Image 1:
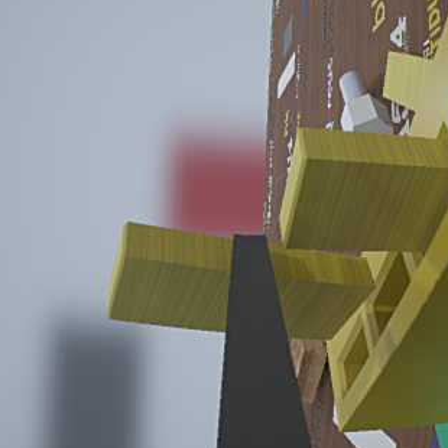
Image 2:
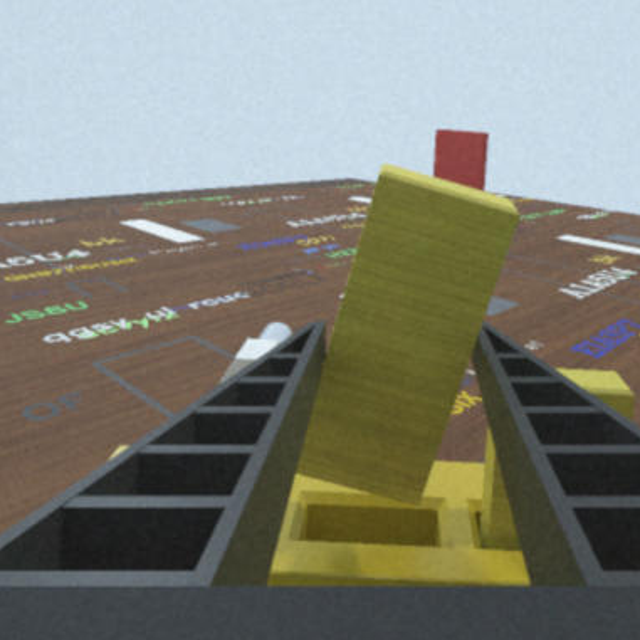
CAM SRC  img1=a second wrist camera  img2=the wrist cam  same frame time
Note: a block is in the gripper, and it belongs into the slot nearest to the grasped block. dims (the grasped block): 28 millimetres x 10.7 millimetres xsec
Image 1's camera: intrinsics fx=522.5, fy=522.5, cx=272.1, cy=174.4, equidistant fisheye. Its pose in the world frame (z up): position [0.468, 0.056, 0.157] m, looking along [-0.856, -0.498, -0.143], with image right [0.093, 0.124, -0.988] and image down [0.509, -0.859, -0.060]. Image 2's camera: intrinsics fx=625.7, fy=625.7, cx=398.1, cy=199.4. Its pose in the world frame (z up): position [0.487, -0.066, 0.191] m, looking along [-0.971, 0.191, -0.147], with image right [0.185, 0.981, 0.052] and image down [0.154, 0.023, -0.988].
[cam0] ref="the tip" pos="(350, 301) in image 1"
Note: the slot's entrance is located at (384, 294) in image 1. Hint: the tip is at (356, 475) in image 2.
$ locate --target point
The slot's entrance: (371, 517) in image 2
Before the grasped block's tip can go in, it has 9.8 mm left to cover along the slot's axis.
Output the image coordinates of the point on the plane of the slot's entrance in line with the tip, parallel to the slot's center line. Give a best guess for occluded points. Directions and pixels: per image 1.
(381, 301)
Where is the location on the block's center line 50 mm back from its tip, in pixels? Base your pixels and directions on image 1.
(183, 282)
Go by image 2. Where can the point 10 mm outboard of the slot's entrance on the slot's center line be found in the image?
(373, 476)
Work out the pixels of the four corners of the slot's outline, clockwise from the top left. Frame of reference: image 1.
(395, 243), (406, 280), (374, 340), (366, 305)
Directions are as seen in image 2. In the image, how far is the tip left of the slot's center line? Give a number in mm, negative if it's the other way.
3.7
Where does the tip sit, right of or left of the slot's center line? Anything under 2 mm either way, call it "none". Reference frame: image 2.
left
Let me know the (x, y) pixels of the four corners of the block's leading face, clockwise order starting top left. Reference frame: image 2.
(302, 448), (413, 477), (414, 505), (295, 473)
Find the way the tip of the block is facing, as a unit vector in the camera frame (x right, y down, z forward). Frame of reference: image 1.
[0.92, 0.18, 0.34]
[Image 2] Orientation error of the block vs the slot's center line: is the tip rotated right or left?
left
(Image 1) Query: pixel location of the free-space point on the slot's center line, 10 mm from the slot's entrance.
(352, 294)
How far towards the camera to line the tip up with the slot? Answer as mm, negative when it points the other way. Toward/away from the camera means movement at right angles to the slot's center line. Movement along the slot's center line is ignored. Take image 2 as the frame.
0.2
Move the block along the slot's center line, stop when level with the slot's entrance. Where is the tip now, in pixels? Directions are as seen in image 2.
(354, 516)
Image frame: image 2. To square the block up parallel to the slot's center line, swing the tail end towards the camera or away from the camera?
away
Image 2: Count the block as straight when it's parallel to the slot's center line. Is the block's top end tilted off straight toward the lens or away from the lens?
Toward the lens, 5 degrees.
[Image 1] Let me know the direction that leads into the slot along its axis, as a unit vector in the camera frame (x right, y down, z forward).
[0.99, 0.06, 0.14]
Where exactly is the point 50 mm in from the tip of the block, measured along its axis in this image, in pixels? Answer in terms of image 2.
(422, 269)
